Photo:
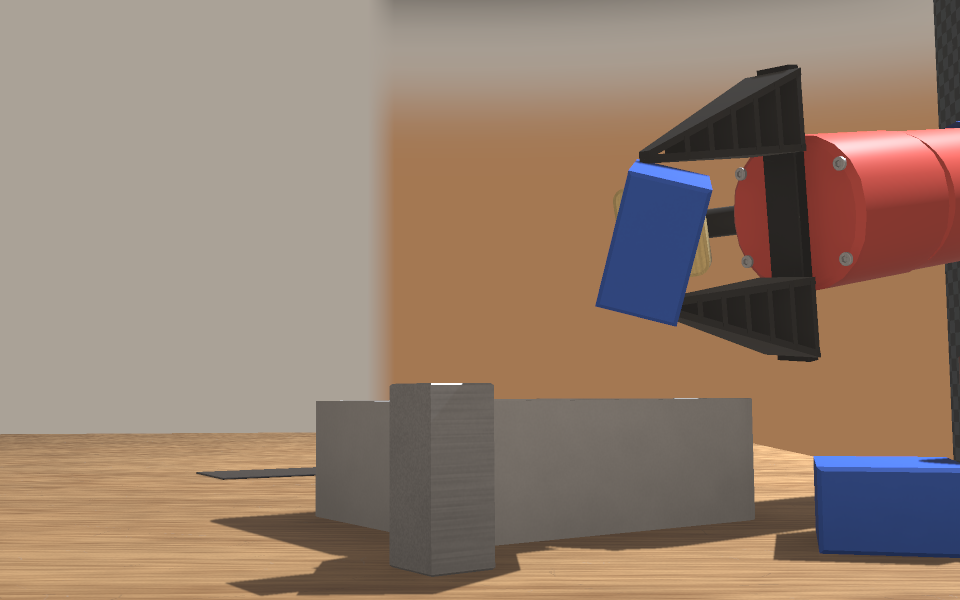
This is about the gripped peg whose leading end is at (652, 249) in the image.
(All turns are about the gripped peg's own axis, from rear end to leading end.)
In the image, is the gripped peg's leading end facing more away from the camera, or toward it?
Toward

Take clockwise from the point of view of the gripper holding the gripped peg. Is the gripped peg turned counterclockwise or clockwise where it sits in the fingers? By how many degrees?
Counterclockwise, 19°

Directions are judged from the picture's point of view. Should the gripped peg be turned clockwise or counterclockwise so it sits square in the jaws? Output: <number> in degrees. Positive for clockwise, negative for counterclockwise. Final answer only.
-19

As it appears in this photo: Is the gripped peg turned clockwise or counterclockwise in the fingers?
Clockwise
